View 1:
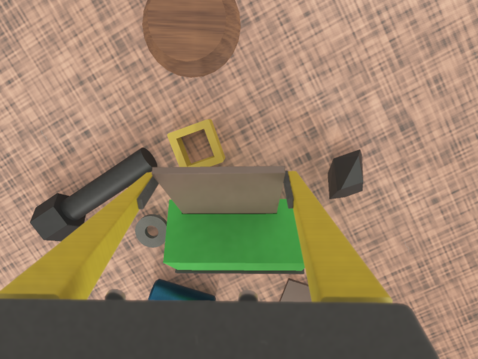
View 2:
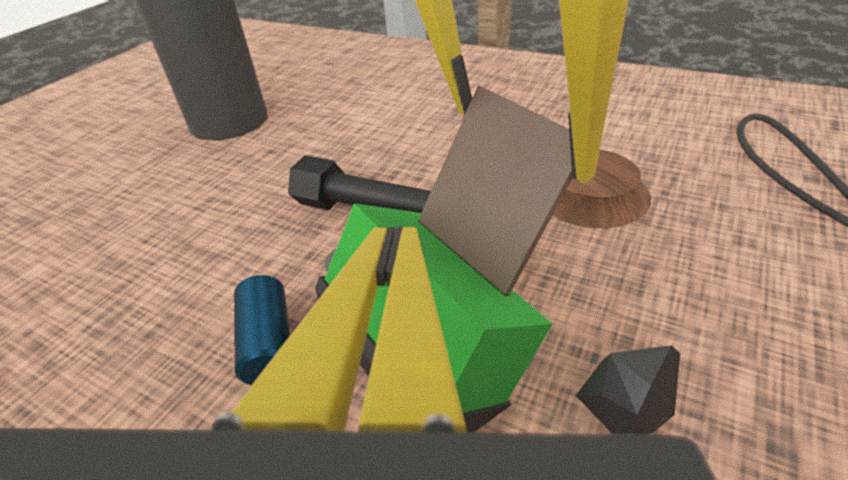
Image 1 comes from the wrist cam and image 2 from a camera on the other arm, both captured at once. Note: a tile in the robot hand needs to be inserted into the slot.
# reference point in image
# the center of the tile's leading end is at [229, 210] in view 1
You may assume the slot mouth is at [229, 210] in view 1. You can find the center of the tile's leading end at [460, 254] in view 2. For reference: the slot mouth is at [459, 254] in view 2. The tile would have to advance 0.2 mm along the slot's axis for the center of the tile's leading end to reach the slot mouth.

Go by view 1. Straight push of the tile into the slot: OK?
Yes. It's lined up and straight, so push it straight in.
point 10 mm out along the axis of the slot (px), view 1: [228, 206]
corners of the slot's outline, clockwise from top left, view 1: [182, 207], [276, 207], [276, 213], [182, 213]
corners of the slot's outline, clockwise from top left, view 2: [417, 220], [423, 221], [510, 295], [504, 295]
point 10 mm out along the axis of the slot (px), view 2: [468, 237]
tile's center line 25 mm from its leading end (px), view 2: [481, 209]
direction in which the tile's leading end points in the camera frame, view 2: [-0.39, 0.86, 0.33]
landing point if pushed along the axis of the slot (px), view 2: [459, 255]
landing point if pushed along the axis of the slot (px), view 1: [229, 210]

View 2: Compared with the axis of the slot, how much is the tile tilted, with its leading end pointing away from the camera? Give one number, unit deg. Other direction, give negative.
0
